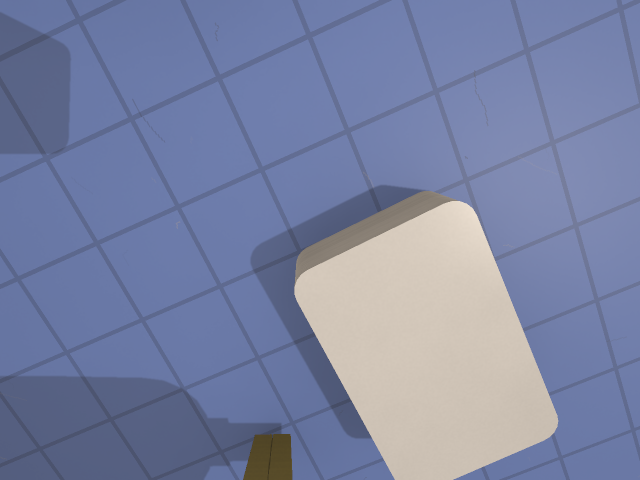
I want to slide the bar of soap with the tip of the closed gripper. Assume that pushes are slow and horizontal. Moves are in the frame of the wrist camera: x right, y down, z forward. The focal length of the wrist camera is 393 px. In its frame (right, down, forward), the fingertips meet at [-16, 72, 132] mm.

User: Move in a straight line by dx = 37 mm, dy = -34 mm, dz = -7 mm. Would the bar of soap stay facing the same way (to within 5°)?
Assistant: Yes

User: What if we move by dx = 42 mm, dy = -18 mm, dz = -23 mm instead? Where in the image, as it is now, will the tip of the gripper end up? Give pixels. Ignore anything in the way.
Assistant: [415, 434]
